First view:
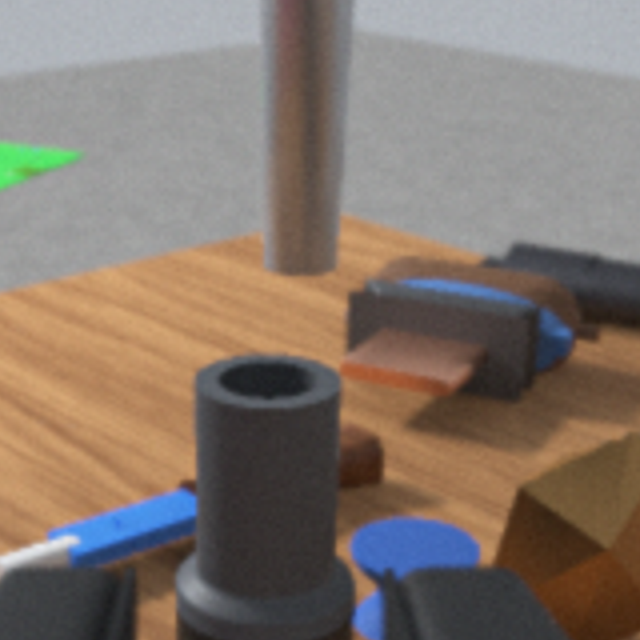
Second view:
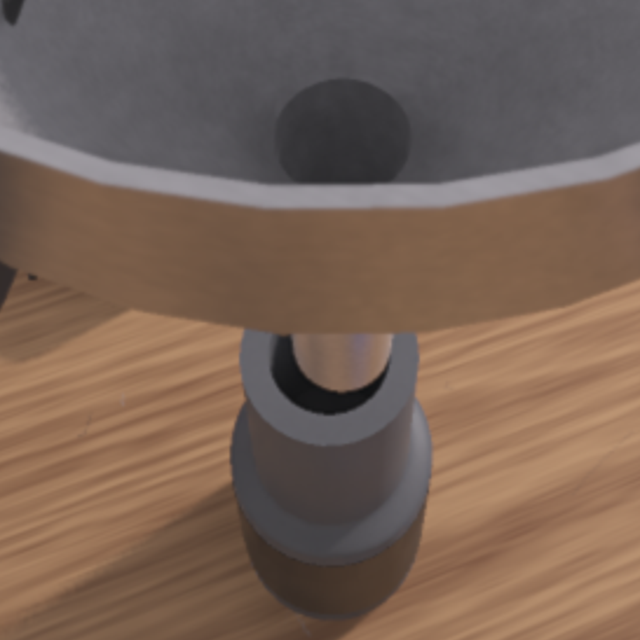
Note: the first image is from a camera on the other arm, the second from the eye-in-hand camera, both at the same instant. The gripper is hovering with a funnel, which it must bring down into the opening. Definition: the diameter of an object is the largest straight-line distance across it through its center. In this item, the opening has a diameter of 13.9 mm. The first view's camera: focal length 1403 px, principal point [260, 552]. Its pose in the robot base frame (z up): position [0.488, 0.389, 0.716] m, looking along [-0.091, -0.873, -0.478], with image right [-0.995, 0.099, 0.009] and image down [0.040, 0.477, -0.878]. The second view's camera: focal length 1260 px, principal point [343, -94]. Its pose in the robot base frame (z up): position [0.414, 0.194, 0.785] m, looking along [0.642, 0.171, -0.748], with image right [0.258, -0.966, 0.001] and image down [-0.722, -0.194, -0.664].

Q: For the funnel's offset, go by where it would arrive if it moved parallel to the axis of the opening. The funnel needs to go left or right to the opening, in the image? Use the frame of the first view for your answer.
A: Left
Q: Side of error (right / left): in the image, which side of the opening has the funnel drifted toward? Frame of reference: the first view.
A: Right
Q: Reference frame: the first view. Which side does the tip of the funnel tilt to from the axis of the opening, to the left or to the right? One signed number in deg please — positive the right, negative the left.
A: 0
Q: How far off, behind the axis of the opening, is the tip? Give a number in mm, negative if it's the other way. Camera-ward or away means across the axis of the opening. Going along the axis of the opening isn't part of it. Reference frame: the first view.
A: +3.2
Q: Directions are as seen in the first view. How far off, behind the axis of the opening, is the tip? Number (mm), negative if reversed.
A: +3.2
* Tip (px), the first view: [300, 265]
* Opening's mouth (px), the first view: [268, 379]
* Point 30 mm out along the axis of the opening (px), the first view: [270, 158]
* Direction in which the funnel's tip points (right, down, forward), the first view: [-0.01, 0.88, 0.48]
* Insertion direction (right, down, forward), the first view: [-0.01, 0.88, 0.48]
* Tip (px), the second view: [342, 342]
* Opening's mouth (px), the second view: [329, 353]
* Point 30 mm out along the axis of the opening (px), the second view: [326, 227]
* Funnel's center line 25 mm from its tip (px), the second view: [342, 225]
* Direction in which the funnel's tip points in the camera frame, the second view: [0.00, 0.66, 0.75]
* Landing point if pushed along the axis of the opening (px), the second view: [342, 397]
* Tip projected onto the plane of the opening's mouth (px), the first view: [297, 371]
